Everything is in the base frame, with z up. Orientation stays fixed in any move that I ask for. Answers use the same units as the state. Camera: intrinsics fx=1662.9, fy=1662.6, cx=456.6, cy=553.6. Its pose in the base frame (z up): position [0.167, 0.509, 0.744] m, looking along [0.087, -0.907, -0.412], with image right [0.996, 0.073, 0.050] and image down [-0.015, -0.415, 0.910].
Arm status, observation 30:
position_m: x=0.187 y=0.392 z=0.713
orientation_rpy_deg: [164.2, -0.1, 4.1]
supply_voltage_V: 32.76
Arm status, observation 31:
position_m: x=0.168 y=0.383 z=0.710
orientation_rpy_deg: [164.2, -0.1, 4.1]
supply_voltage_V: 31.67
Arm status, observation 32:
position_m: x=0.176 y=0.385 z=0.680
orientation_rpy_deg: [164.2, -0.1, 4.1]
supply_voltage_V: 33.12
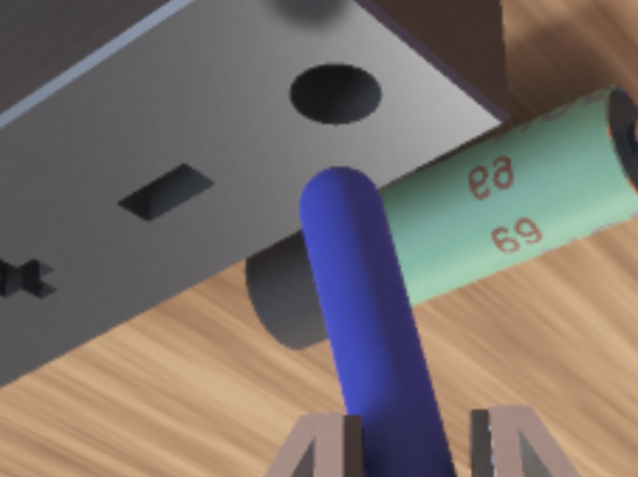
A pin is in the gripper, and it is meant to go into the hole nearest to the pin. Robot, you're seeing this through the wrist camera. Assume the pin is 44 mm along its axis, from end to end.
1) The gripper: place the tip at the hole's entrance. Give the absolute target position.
x=0.176 y=0.385 z=0.670

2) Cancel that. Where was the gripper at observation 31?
x=0.168 y=0.383 z=0.710

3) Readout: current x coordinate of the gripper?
0.176 m

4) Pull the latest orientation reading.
[164.2, -0.1, 4.1]

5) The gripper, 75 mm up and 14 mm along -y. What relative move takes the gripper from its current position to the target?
x=0.000 y=-0.014 z=0.075
